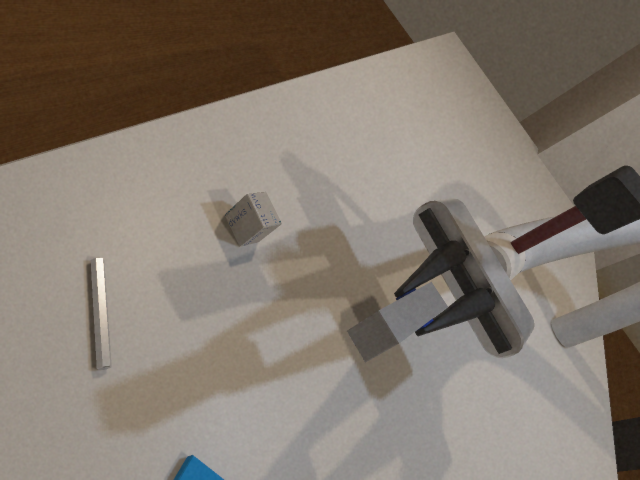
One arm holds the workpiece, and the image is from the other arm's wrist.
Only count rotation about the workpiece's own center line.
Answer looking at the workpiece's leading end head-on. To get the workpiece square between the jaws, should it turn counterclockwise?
No
